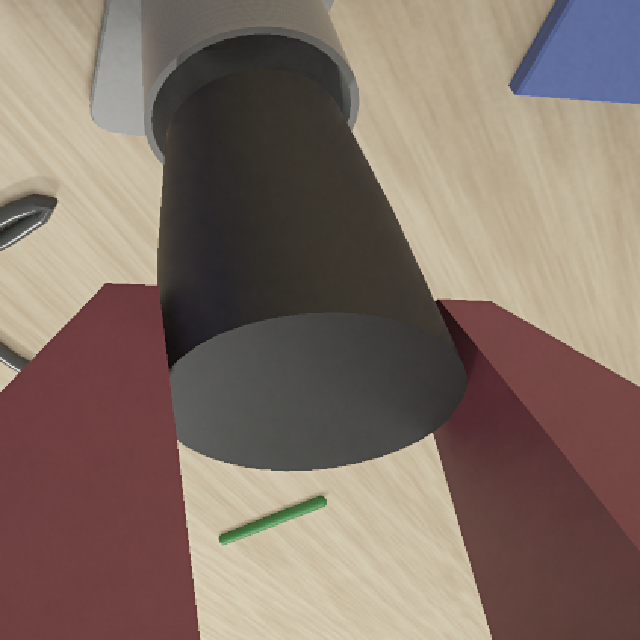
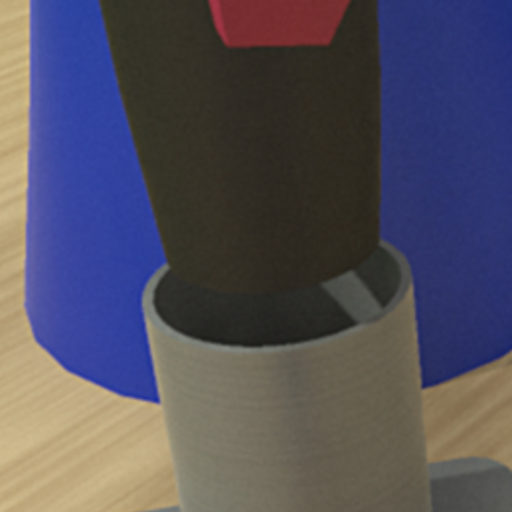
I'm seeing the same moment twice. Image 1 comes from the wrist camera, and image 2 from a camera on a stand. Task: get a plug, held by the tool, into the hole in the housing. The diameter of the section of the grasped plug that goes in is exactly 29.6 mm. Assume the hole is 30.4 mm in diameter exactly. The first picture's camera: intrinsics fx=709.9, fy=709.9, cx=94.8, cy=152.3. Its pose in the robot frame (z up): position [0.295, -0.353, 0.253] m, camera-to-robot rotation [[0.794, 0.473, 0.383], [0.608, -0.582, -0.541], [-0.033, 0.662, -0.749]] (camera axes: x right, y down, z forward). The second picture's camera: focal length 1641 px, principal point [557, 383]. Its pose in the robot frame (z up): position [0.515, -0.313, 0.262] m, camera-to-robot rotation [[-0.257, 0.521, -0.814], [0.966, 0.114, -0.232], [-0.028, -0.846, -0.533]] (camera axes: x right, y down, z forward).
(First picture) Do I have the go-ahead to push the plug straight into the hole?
Yes. It's lined up and straight, so slide it straight in.
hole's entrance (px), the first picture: [249, 118]
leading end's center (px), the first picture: [253, 140]
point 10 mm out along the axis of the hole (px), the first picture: [258, 161]
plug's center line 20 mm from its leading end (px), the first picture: [273, 242]
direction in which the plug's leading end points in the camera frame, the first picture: [0.03, -0.66, 0.75]
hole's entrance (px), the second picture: [278, 284]
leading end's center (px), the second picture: [273, 241]
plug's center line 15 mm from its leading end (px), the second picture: [258, 126]
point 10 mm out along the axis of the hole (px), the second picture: [268, 210]
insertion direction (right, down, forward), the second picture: [0.03, 0.85, 0.53]
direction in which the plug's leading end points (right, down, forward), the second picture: [0.03, 0.85, 0.53]
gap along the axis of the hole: 6 mm
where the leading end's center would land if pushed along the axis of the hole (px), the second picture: [279, 282]
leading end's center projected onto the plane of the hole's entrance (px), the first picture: [248, 117]
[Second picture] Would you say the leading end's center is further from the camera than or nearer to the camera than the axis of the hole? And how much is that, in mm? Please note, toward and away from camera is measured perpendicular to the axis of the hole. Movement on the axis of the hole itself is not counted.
0 mm
